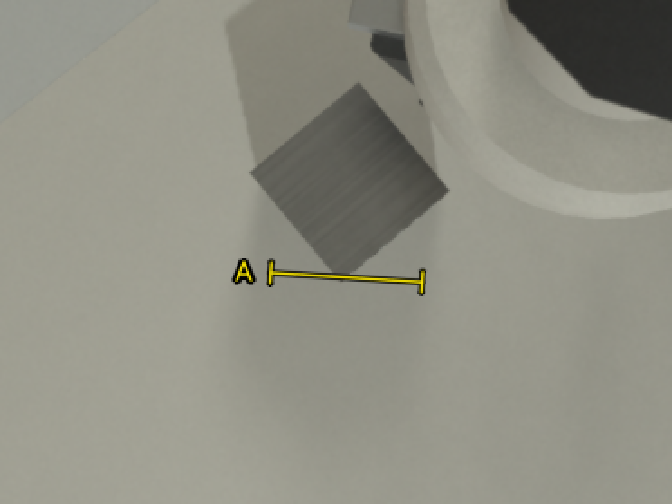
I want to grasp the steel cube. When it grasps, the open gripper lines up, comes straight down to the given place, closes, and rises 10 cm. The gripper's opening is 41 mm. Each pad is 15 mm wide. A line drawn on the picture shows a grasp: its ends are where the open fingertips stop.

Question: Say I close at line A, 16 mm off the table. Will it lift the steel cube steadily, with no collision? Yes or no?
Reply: No
